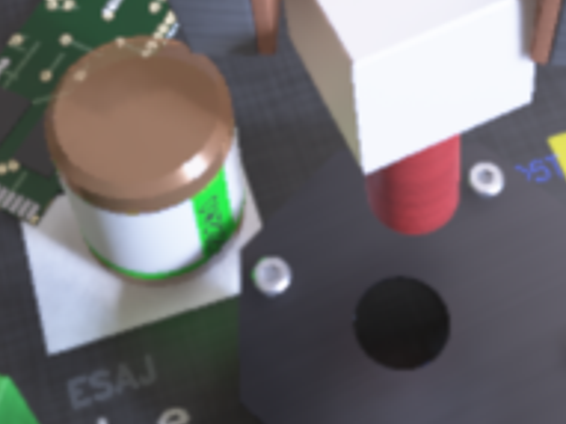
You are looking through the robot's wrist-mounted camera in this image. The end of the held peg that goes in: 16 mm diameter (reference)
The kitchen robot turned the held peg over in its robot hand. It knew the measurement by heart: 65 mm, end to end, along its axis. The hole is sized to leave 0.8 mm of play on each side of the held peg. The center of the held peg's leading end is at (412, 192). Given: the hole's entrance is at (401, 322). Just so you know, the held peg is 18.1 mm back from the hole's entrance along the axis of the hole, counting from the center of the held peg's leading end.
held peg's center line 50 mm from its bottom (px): (404, 22)
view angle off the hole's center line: 21 degrees
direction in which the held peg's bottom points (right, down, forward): [0.09, 0.63, 0.77]
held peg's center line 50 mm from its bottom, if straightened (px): (427, 32)
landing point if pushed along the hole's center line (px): (408, 237)

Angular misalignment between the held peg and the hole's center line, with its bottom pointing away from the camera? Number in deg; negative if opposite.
-2

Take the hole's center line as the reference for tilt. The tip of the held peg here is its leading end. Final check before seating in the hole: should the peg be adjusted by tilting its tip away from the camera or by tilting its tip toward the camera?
It should be adjusted by tilting its tip 2° away from the camera.

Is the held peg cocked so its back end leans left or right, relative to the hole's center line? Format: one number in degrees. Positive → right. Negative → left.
-4

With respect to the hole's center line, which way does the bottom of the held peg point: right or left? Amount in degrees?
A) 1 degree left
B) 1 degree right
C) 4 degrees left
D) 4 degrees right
D

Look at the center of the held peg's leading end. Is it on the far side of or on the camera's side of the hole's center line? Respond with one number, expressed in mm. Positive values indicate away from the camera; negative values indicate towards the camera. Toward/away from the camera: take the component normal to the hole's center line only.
17
